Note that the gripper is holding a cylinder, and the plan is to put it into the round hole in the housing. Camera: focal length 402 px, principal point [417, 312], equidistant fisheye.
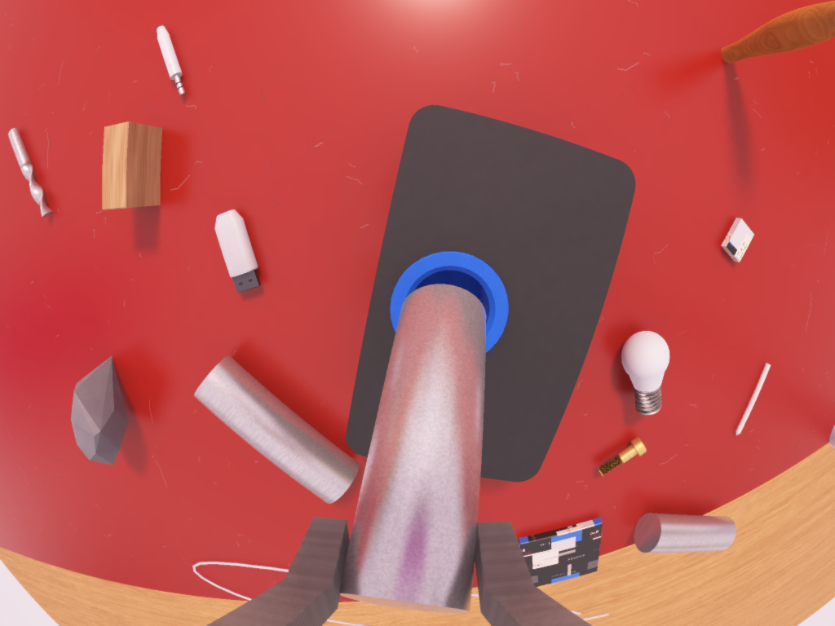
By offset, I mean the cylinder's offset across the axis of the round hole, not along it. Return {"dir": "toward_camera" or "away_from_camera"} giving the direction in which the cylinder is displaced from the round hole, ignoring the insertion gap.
{"dir": "toward_camera"}
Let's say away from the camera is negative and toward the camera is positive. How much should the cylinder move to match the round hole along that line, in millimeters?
-1 mm
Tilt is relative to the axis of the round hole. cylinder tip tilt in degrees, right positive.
12
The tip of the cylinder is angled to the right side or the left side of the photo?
It is angled to the right side.
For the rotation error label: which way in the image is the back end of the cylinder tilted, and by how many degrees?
Left, 12°
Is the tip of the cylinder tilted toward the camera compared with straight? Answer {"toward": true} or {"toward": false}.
{"toward": true}
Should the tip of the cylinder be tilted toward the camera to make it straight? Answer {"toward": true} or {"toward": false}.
{"toward": false}
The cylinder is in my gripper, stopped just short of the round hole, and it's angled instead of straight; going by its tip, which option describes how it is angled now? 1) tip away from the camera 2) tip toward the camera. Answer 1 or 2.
2
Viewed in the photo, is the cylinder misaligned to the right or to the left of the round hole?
Left
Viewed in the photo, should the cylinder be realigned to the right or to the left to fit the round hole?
Right
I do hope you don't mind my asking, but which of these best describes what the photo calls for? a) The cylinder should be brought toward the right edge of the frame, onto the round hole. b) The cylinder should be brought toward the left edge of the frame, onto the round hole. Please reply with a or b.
a
